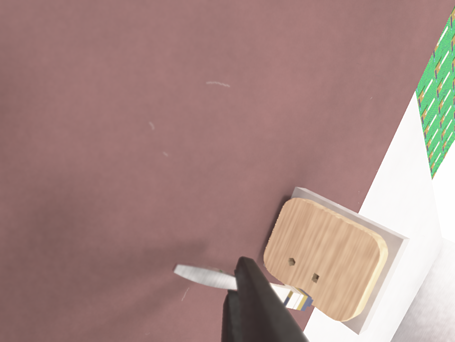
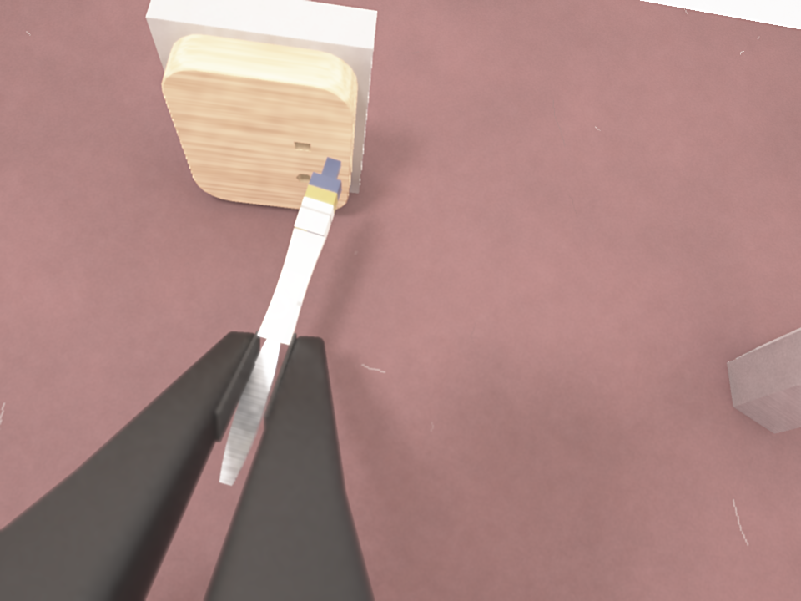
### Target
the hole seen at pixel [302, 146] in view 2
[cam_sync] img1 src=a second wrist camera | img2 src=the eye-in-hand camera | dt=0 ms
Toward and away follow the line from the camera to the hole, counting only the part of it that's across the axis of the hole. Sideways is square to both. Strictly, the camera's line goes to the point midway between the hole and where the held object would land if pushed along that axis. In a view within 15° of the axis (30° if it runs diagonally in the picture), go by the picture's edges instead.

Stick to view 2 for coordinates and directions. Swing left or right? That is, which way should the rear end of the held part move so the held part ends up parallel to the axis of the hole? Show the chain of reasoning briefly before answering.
Tip at [334, 161]
50 mm back along its center line: [267, 360]
If it were straight, that would be at [307, 360]
The difference has a component of 39.2 px left
At about 4.68 px/mm, that's 39.2 / 4.68 = 8.4 mm
Its rear end leans asin(8.4 / 50) = 10° that way, so its tip points right
Final answer: right
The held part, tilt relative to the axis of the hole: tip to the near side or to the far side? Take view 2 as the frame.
near side
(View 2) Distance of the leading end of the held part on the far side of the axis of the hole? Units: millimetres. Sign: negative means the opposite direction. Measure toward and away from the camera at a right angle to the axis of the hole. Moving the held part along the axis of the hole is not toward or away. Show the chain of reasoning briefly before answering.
View 2: tip at [334, 161], hole at [302, 146]
View 1: tip at [309, 301], hole at [315, 277]
Let g be the gap along the axis, d the offset away from view 2's camera, and s the offset to the right in view 2
s ≈ 8.2 mm
In view 2 it looks 1.8 mm out along the axis: 0.81 g + 0.59 d - 0.02 s = 1.8
In view 1 it looks 9.4 mm across the axis (down is positive): -0.77 d + 0.64 s = 9.4
Solving: g = 6.4 mm, d = -5.4 mm
Final answer: -5.4
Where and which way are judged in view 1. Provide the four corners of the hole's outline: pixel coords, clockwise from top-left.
[314, 272], [319, 276], [316, 283], [310, 279]
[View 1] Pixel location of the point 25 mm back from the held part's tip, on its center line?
[276, 293]
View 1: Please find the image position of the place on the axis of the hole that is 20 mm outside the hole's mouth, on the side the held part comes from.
[293, 283]
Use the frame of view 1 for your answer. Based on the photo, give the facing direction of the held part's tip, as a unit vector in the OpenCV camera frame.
[0.71, 0.38, 0.59]
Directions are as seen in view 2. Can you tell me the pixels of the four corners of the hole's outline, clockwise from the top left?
[294, 141], [310, 143], [310, 151], [295, 149]
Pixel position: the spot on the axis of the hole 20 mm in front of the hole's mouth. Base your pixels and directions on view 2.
[291, 215]
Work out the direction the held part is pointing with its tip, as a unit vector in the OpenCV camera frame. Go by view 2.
[0.28, -0.94, 0.19]
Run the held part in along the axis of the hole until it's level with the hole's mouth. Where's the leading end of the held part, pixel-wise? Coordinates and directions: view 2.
[337, 139]
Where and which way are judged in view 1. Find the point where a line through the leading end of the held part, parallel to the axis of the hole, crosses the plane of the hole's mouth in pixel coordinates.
[316, 299]
